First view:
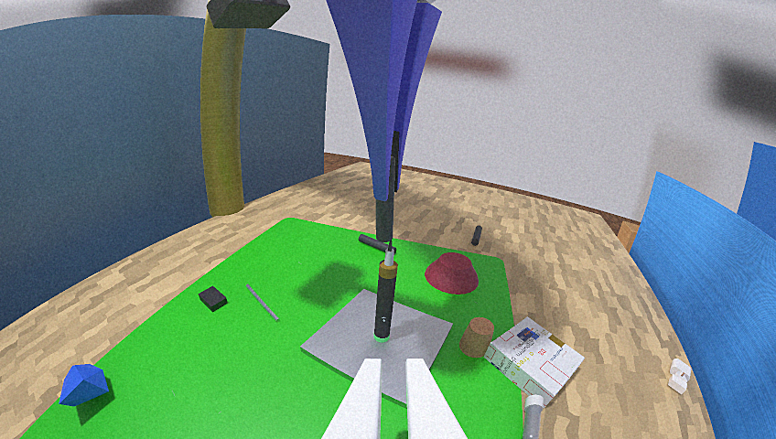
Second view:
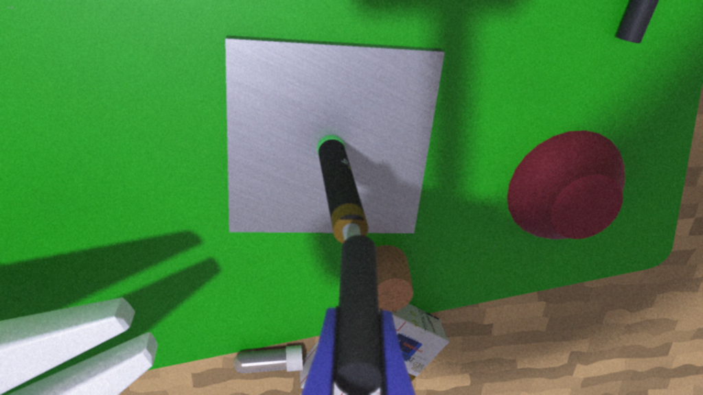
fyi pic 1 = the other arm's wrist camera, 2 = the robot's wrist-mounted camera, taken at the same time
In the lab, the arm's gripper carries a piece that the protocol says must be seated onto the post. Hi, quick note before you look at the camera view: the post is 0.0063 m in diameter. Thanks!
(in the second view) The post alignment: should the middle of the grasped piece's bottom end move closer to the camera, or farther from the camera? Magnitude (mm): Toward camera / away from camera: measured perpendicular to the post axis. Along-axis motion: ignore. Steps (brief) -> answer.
The second view: leading end at (358,248), post at (358,259)
The first view: leading end at (384,237), post at (390,240)
Let g be the gap along the axis, d the offset away from the second view's camera, and s the offset to the right in the second view
s ≈ 1.1 mm
In the second view it looks -3.3 mm out along the axis: 0.59 g + 0.81 d = -3.3
In the first view it looks 1.6 mm out along the axis: 0.88 g - 0.07 d + 0.47 s = 1.6
Solving: g = 0.9 mm, d = -4.7 mm
Answer: farther, 4.7 mm
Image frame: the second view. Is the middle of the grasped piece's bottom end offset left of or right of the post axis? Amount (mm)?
right, 1.1 mm
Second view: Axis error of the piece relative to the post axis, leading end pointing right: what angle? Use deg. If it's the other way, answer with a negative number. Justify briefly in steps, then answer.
Leading end at (358,248)
50 mm back along its center line: (358,361)
If it were straight, that would be at (387,360)
The difference has a component of 28.0 px left
At about 4.0 px/mm, that's 28.0 / 4.0 = 7.0 mm
Its tail end leans asin(7.0 / 50) = 8° that way, so its leading end points right
Answer: 8
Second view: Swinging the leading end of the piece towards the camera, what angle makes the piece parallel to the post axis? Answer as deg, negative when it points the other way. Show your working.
If it were straight, the piece would be seen about 35° from end-on
It's seen about 34° from end-on
Its tail end leans 35 - 34 = 1° closer to the camera, so its leading end points farther from the camera
Answer: 1
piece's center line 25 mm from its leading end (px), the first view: (384,205)
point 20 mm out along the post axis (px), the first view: (393,213)
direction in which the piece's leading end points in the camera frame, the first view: [-0.02, 0.86, 0.51]
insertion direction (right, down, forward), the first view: [-0.08, 0.91, 0.40]
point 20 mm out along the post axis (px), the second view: (367,297)
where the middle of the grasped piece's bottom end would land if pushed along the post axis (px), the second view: (358,247)
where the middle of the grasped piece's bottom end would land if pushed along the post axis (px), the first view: (384,238)
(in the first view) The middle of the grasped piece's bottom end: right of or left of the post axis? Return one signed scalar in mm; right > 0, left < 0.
-4.6
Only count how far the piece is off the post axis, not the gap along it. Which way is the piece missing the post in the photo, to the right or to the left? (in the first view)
It's missing it to the left.
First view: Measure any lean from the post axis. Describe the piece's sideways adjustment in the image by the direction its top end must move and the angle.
Right, 3°
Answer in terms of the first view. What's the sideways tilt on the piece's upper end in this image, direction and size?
Left, 3°
